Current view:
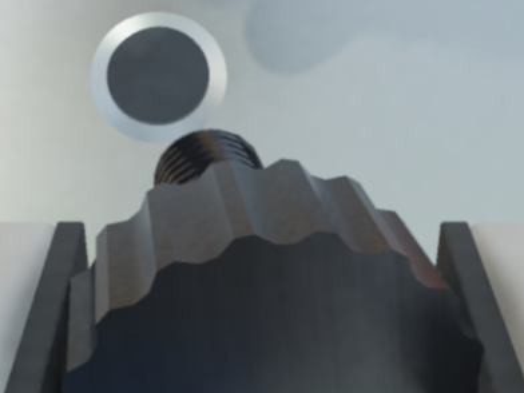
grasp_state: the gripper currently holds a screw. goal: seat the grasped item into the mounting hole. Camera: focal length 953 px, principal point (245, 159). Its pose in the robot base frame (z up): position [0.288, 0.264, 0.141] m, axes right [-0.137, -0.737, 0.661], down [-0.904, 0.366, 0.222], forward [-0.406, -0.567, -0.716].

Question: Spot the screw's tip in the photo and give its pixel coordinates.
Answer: (207, 178)
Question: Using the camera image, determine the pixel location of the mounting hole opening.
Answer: (159, 79)
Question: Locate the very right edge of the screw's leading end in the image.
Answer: (260, 165)
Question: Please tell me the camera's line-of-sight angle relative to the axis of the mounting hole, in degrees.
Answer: 17°
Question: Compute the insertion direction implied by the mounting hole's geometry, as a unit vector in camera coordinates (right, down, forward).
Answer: [-0.15, -0.37, 0.92]
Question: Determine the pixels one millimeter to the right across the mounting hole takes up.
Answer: 7.9
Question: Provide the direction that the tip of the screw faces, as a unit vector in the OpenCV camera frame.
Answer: [-0.15, -0.37, 0.92]
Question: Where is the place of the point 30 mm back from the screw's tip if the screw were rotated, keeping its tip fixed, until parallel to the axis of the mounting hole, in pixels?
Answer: (250, 330)
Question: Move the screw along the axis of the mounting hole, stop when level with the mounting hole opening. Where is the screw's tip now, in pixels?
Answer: (187, 106)
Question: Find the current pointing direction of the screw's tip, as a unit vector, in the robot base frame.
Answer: [-0.02, -0.55, -0.84]
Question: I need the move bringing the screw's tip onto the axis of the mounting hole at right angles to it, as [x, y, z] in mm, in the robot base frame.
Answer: [4.2, 2.4, -1.7]
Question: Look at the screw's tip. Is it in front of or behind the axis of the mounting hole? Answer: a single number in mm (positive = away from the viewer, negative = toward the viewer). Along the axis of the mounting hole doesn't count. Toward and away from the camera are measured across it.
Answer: 4.4
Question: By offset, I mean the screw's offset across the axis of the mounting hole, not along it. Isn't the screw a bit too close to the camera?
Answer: No
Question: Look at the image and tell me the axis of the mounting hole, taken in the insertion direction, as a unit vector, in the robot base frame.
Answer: [-0.02, -0.55, -0.84]
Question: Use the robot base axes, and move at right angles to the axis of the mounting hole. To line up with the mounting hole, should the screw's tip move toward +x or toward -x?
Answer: +x
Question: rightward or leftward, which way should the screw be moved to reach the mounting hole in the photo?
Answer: leftward
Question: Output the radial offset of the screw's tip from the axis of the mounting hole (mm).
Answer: 5.2 mm
